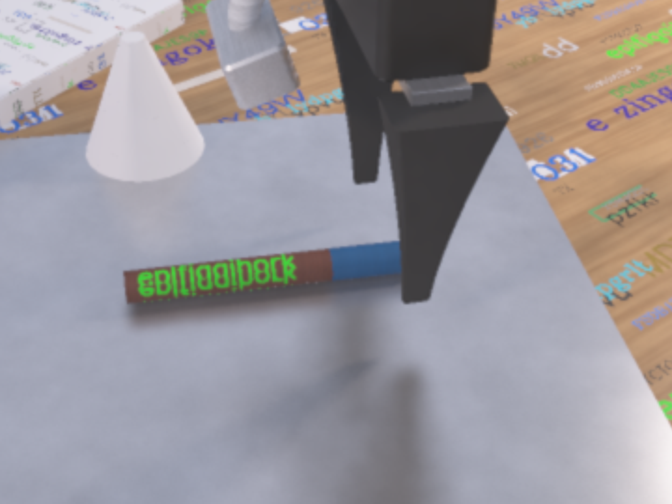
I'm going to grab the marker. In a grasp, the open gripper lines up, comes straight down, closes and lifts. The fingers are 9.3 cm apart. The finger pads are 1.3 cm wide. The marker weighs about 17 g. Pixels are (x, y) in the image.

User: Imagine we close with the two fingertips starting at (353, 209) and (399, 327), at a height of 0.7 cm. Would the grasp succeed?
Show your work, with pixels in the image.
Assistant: Way in: clear.
The fingers overlap it by 1.0 cm from their tips.
Width at the pads: 1.5 cm
Once gripped, the pads press on it head-on.
Weight: about 17 g
Center of mass: (270, 271), 5.2 cm horizontally from the middle of where it's gripped
The pads can hold that.
Answer: Yes.
